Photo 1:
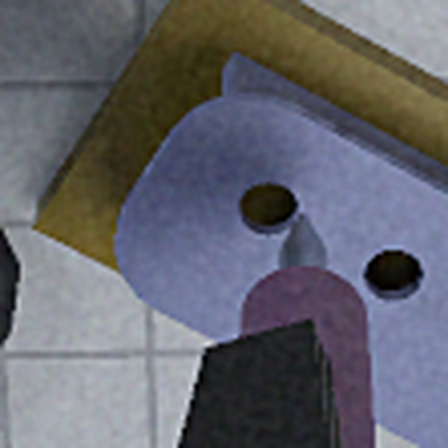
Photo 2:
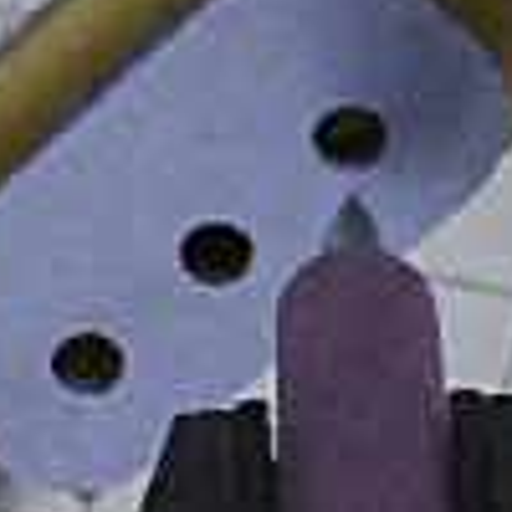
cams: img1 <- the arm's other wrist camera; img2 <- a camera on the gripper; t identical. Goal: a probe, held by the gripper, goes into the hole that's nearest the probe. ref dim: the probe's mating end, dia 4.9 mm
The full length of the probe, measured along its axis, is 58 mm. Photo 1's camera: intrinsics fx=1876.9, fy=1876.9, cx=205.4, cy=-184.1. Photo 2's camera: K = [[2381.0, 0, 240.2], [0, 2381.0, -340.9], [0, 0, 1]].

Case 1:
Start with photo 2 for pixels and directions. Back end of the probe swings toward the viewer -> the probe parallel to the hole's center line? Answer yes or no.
no
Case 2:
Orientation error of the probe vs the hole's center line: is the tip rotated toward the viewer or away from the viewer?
away
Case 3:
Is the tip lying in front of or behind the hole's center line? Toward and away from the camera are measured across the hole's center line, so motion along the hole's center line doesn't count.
behind
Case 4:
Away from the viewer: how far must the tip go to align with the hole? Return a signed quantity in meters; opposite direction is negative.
-0.004
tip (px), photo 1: (303, 215)
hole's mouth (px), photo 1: (268, 209)
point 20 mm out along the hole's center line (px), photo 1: (273, 318)
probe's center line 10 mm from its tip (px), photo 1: (303, 270)
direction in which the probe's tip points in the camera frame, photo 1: [0.04, -0.35, 0.94]
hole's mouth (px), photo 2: (350, 139)
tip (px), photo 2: (352, 196)
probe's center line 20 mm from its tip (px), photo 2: (358, 331)
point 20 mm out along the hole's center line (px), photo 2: (359, 276)
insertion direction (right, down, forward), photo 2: [0.01, -0.33, 0.95]
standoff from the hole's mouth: 0.003 m
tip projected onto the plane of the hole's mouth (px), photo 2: (351, 177)
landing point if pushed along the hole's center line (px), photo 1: (301, 200)
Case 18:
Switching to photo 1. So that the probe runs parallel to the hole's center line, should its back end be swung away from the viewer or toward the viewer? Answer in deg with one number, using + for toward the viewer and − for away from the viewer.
1
